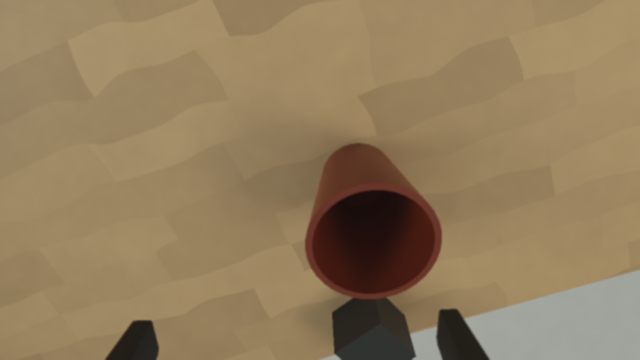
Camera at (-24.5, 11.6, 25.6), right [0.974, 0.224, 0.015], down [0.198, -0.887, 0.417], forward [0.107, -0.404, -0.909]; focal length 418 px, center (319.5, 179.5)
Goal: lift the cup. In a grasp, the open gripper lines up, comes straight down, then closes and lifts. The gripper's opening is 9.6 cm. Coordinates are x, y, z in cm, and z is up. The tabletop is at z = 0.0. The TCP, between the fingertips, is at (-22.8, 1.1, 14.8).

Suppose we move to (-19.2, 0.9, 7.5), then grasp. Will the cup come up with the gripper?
Yes.

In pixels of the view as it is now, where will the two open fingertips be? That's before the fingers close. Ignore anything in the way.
(275, 240) and (463, 233)

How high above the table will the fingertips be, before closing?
7.5 cm
